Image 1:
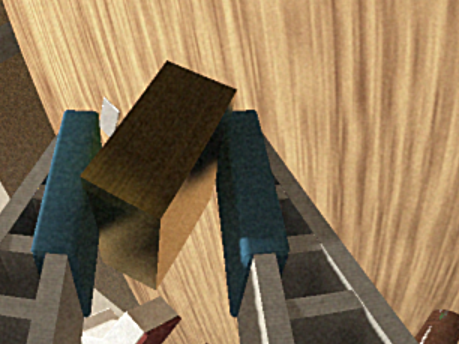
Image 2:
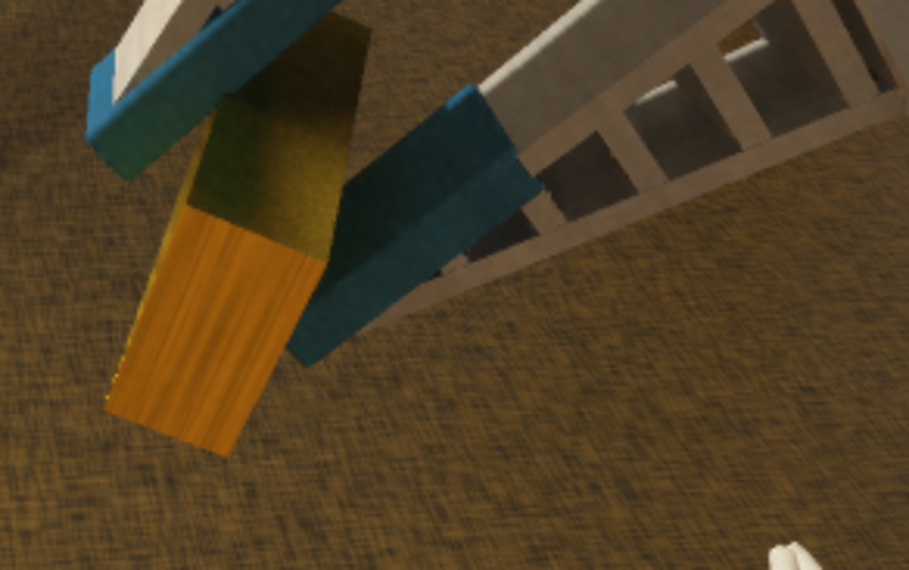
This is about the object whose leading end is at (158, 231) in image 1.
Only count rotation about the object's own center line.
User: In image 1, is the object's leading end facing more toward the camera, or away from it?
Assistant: Away
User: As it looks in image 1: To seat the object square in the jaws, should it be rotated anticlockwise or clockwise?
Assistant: Anticlockwise
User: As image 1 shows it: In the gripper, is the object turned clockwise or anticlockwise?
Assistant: Clockwise
